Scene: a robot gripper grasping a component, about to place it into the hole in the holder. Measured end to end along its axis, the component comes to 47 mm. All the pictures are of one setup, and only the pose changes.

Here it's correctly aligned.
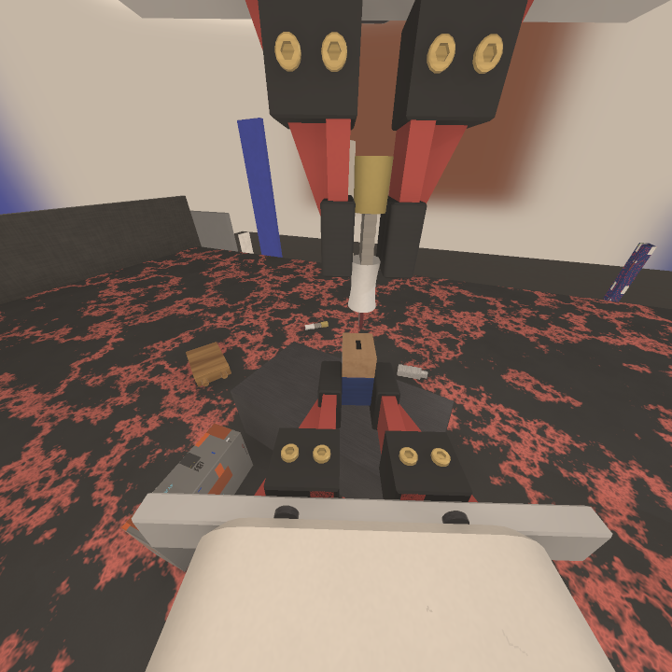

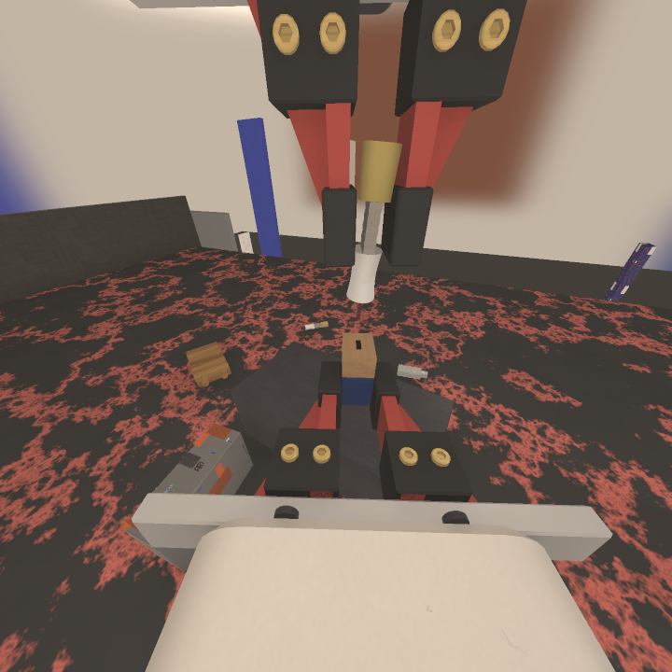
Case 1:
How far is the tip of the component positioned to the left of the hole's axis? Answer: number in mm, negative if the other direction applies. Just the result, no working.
1.2

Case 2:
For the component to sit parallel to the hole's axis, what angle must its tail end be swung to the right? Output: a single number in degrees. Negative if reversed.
-4

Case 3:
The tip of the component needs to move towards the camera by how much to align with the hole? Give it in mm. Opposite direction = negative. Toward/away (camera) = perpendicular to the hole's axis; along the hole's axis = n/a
1.3
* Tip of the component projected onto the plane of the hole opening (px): (355, 342)
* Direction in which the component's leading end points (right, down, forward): [-0.07, 0.82, 0.57]

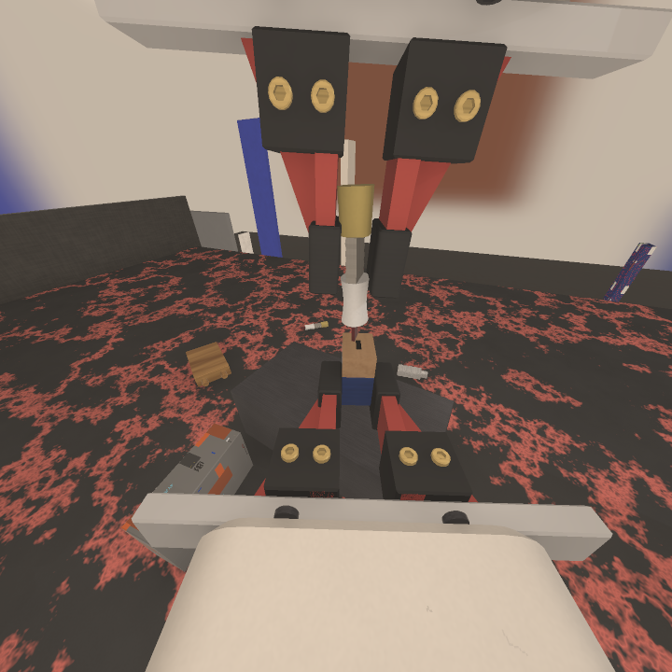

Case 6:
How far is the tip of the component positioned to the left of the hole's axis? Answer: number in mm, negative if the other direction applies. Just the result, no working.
1.6

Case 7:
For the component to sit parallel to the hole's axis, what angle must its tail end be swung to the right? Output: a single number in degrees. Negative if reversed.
3

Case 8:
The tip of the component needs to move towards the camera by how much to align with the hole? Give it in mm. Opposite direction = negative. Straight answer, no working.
0.8
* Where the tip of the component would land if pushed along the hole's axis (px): (354, 343)
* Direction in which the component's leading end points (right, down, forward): [0.04, 0.83, 0.56]

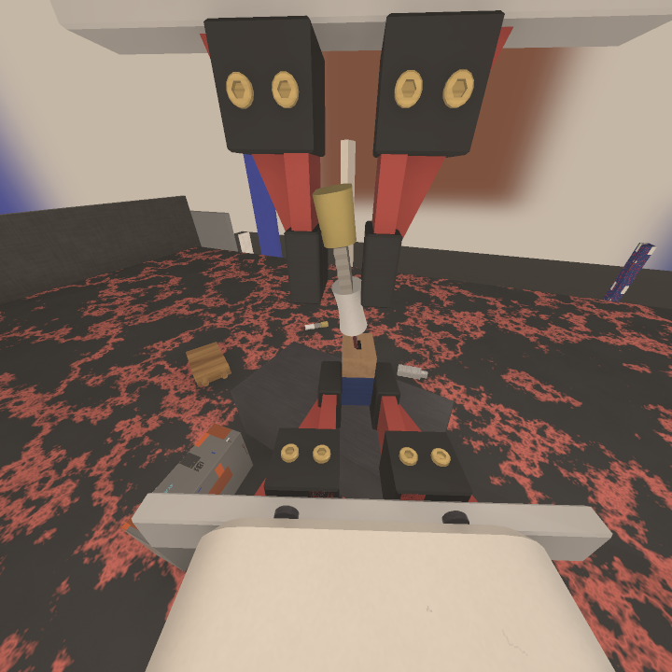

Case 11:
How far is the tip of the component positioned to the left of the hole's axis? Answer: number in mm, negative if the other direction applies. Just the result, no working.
0.9

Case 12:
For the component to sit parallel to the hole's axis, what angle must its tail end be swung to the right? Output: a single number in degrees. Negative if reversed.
10

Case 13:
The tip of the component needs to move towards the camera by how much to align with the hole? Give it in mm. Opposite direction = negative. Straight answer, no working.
-3.4
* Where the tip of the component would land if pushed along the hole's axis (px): (355, 350)
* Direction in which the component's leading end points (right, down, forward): [0.17, 0.75, 0.64]

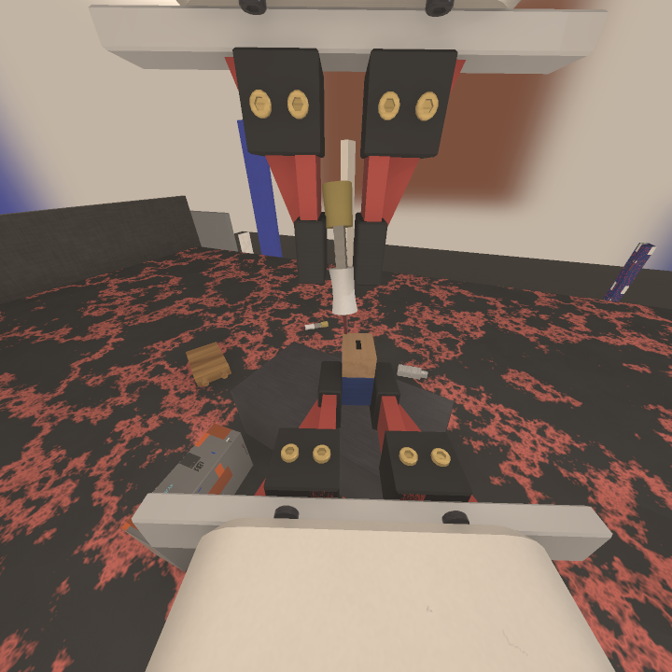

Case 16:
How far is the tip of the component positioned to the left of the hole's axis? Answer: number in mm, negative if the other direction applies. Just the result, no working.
4.8

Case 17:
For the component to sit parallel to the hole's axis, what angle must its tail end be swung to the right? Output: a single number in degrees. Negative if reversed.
6

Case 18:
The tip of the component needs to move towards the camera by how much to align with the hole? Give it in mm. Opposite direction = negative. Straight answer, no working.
2.4
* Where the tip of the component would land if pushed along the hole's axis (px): (345, 340)
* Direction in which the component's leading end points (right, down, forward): [0.07, 0.94, 0.32]

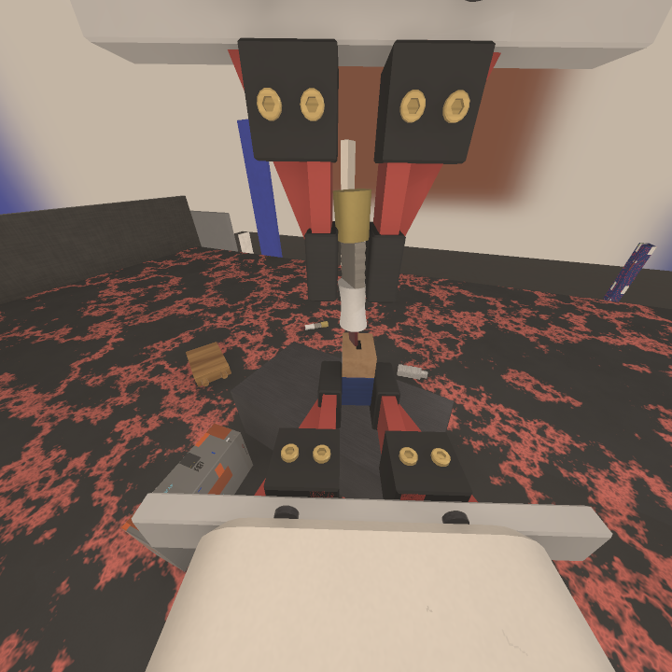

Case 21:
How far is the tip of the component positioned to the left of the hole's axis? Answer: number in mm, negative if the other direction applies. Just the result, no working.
1.9

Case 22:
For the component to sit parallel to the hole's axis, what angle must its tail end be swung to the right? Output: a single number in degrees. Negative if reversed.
3

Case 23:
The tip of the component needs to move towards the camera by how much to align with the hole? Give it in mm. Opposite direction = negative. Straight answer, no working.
-0.8
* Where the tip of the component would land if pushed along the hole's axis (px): (353, 345)
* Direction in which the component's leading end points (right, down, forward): [0.05, 0.83, 0.56]

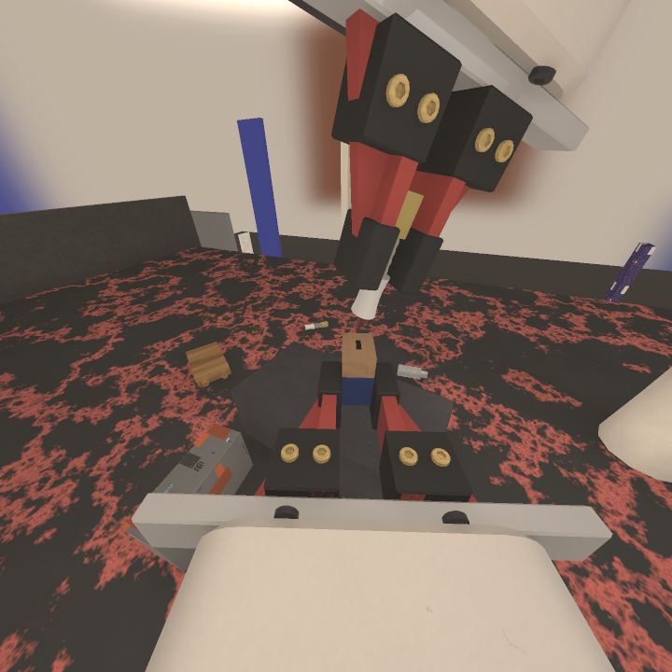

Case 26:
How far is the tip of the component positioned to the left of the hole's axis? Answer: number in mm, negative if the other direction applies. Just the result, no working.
1.1

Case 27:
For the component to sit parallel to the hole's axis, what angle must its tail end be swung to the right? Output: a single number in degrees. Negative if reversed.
-14

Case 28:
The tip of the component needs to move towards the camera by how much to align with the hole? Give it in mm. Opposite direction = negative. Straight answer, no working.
6.2
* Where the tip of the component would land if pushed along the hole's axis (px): (356, 335)
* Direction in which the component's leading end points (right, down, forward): [-0.26, 0.81, 0.53]
